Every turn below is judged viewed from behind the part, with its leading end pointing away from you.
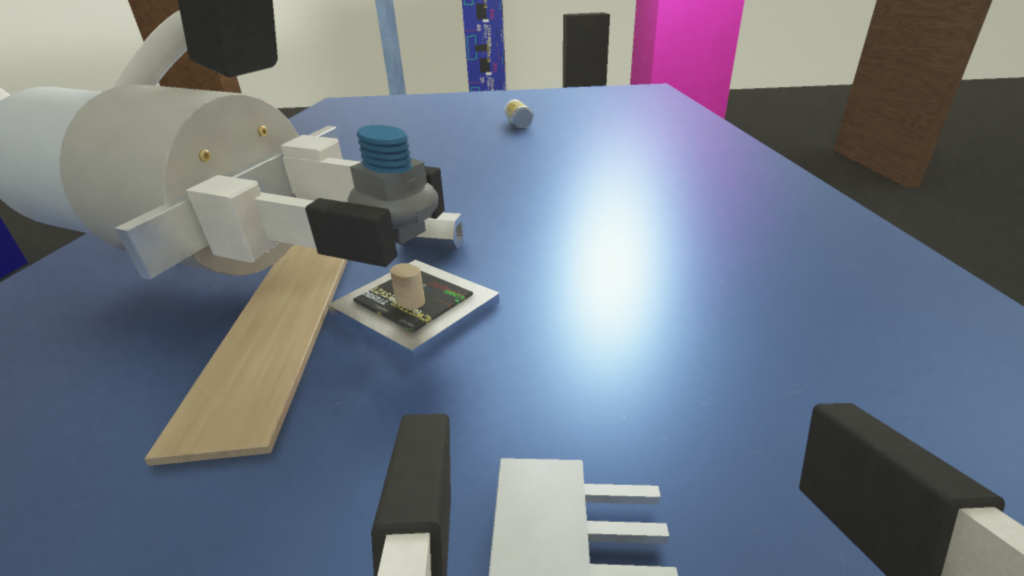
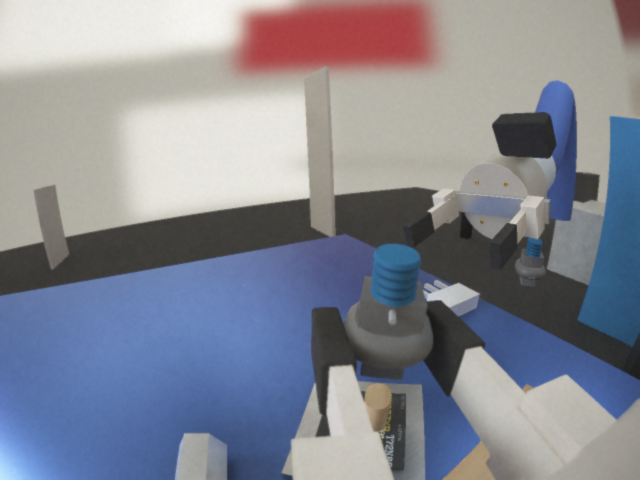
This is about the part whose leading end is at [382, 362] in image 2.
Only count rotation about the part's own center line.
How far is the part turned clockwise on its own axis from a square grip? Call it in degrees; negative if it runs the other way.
19
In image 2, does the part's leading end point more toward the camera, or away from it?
away
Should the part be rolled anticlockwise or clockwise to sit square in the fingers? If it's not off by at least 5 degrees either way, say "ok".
anticlockwise
